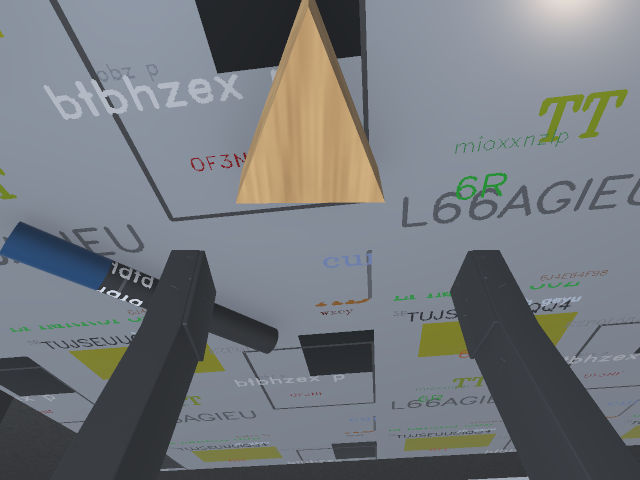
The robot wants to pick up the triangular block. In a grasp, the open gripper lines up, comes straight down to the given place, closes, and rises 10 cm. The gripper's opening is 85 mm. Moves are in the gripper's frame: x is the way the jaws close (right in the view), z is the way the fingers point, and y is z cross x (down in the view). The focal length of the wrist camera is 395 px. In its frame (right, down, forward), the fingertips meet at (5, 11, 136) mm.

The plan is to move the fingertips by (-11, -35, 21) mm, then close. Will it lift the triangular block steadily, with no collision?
No.

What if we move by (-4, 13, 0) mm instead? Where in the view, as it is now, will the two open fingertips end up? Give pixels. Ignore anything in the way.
(206, 293) and (438, 292)

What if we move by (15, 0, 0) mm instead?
(254, 272) and (499, 271)
